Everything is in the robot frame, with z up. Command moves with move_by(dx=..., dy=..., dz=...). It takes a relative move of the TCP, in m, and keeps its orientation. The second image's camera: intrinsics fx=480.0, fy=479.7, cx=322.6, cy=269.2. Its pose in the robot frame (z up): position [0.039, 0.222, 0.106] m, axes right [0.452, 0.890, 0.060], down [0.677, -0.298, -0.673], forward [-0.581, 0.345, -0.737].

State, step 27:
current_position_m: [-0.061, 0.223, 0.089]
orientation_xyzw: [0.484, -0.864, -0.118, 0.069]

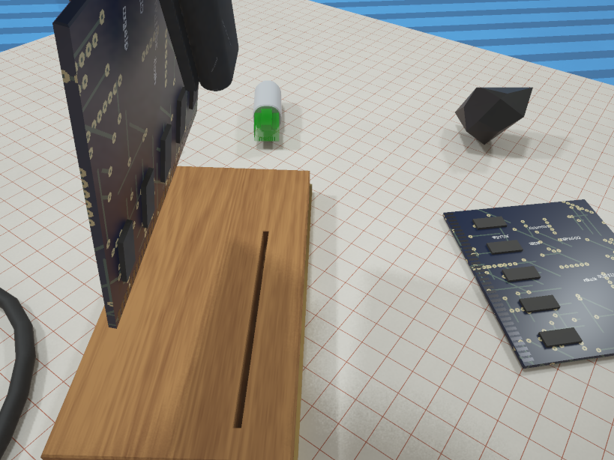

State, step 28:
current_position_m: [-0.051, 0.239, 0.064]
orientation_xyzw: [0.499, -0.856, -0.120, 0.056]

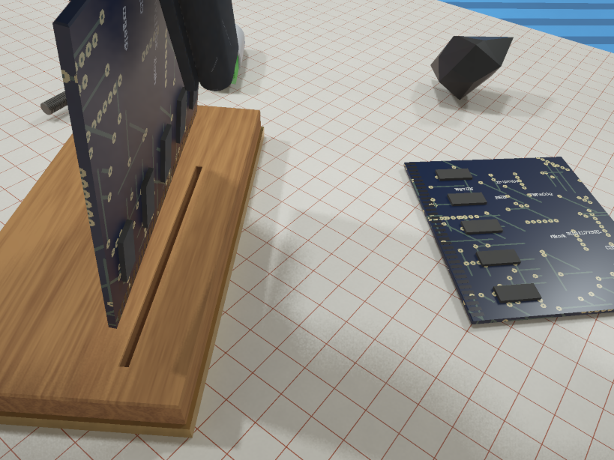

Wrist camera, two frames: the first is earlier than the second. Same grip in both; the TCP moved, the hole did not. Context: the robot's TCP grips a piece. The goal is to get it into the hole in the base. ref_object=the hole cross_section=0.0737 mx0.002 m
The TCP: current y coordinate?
0.239 m
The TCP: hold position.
move_by(dx=0.000, dy=0.000, dz=0.000)
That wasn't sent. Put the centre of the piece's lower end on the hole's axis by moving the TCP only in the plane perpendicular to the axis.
move_by(dx=0.001, dy=-0.001, dz=0.000)
